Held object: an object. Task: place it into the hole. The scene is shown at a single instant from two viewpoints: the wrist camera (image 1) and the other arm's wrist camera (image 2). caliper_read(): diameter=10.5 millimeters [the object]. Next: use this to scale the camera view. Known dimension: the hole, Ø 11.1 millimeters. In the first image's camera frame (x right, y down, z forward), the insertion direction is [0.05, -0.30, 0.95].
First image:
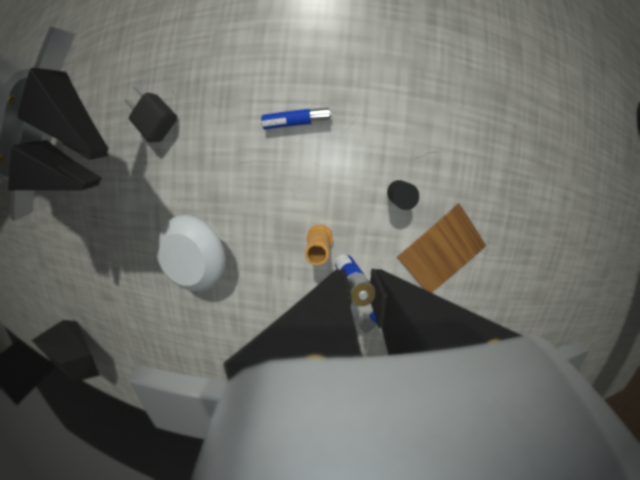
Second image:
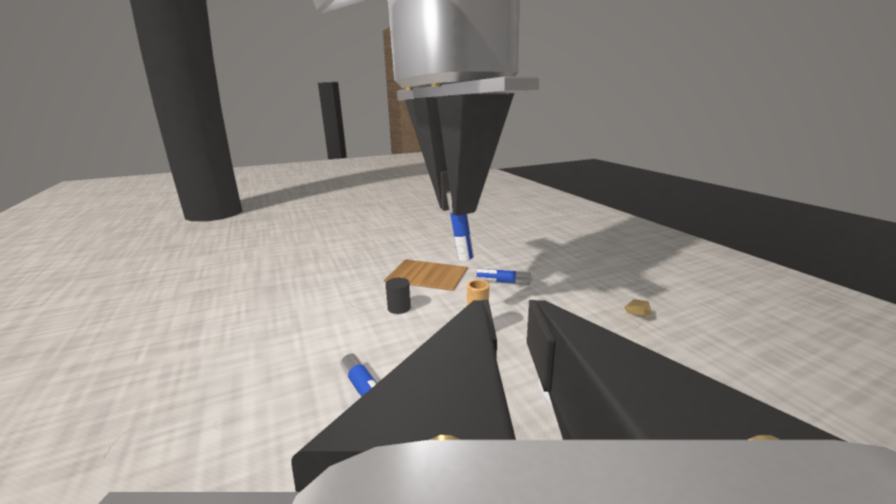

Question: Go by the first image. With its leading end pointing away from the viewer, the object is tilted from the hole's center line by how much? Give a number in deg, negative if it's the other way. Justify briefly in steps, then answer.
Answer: Leading end at (344, 263)
30 mm back along its center line: (355, 282)
If it were straight, that would be at (346, 289)
The difference has a component of 6.8 px toward the viewer
At about 2.03 px/mm, that's 6.8 / 2.03 = 3.3 mm
Its tail end leans asin(3.3 / 30) = 6° that way, so its leading end points away from the viewer
Final answer: 6

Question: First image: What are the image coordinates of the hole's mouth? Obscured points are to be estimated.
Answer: (316, 254)

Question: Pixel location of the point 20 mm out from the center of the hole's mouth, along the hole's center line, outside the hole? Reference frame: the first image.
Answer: (314, 267)

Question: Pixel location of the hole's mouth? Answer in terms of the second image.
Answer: (478, 284)

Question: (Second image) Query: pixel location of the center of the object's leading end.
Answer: (466, 258)

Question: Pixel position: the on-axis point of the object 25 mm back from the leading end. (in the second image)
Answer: (459, 221)

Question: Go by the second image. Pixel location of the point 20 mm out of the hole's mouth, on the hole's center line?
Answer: (478, 255)

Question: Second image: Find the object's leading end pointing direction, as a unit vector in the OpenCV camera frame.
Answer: [0.17, 0.93, 0.34]

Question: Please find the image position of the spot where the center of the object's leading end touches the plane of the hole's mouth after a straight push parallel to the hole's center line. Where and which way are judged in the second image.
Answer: (466, 274)

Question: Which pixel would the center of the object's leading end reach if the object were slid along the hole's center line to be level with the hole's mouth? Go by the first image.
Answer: (343, 255)
